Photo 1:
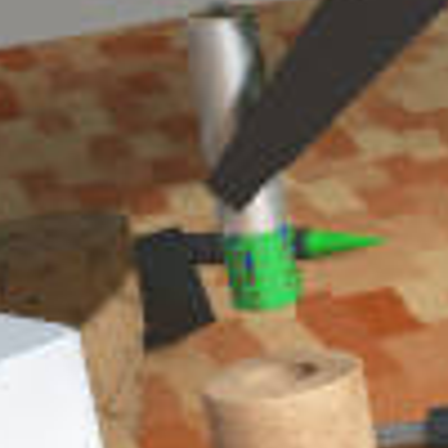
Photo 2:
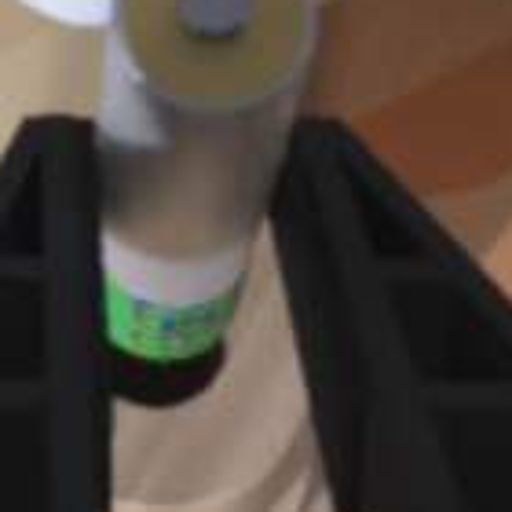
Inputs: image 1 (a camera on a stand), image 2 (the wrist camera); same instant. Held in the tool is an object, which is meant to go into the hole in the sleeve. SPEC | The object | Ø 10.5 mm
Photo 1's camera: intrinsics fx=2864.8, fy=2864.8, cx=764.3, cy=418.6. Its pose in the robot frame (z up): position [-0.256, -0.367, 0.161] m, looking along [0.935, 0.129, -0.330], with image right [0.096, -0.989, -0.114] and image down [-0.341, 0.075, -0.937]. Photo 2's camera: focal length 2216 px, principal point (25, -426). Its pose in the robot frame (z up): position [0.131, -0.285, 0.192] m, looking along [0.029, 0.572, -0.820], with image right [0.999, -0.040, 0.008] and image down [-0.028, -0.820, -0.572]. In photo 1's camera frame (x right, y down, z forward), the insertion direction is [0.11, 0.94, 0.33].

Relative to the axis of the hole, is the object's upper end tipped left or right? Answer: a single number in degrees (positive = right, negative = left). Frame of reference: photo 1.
0
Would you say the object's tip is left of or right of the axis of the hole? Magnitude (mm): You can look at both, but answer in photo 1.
right, 0.1 mm
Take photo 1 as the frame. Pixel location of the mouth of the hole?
(280, 373)
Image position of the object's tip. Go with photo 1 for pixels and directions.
(268, 302)
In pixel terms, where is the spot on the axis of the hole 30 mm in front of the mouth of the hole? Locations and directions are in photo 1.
(246, 181)
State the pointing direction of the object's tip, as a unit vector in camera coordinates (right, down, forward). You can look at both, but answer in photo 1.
[0.11, 0.94, 0.33]
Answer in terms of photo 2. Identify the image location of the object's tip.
(162, 280)
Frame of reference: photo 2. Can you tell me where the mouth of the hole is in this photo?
(153, 329)
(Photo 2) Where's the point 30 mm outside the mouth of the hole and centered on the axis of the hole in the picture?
(181, 181)
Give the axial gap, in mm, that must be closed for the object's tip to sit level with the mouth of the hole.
11.3 mm
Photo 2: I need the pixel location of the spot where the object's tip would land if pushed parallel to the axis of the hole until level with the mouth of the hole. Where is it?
(153, 330)
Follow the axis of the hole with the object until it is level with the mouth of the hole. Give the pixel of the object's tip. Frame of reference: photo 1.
(281, 373)
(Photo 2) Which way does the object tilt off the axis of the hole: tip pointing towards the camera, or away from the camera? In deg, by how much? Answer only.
0°
